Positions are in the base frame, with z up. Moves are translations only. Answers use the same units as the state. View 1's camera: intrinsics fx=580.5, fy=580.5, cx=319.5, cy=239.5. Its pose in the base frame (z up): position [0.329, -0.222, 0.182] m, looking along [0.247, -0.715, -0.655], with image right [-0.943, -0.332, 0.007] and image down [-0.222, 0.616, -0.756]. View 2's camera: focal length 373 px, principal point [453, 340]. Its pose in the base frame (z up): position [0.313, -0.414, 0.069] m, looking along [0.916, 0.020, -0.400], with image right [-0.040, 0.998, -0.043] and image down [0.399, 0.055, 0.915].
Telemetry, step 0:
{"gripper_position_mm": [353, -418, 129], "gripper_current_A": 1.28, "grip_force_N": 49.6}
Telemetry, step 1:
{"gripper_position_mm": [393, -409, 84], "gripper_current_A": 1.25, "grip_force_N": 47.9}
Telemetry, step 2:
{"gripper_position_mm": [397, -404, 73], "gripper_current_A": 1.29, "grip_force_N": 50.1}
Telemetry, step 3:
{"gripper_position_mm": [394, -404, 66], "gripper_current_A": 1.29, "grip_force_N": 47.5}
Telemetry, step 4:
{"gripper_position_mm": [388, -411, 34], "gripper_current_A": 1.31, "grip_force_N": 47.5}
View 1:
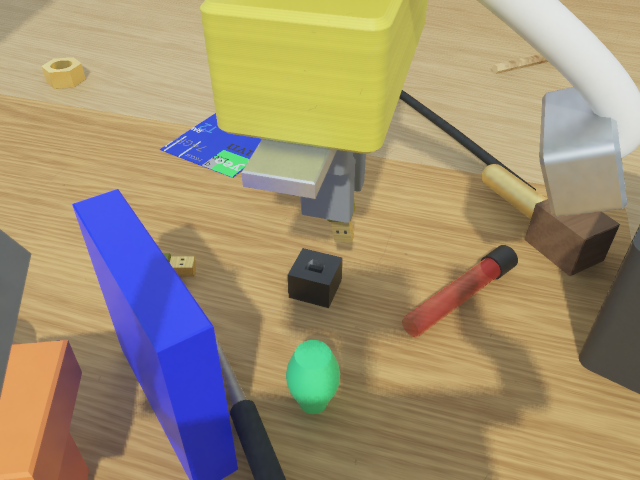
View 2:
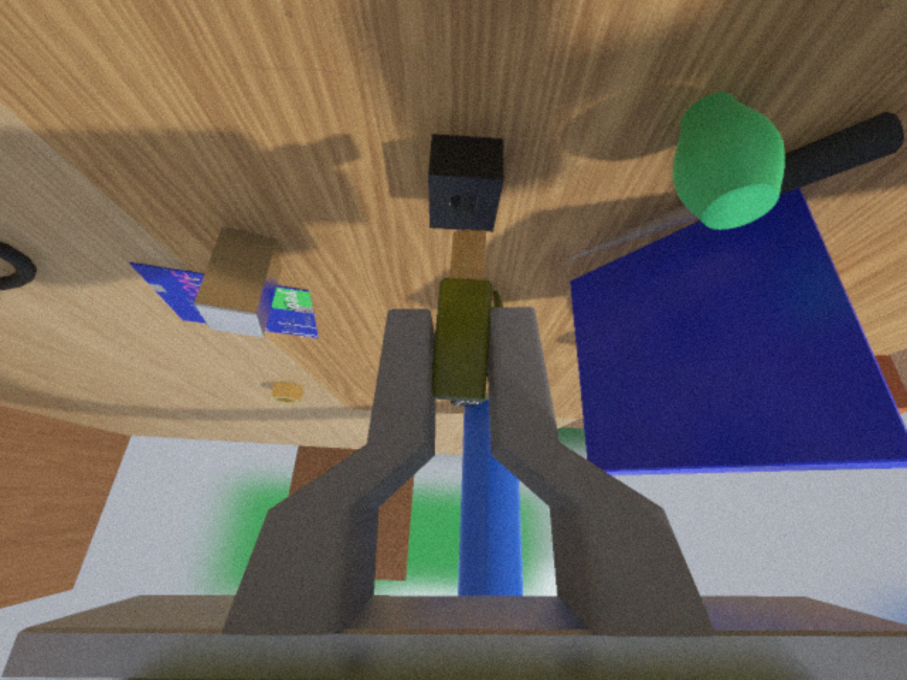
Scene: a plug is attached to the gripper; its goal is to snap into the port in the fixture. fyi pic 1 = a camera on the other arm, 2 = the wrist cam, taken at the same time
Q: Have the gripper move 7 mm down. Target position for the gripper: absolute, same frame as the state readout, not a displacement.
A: [388, -411, 27]

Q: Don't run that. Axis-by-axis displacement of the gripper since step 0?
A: [35, 7, -95]

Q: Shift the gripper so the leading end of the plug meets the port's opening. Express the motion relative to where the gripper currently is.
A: [14, -1, -23]
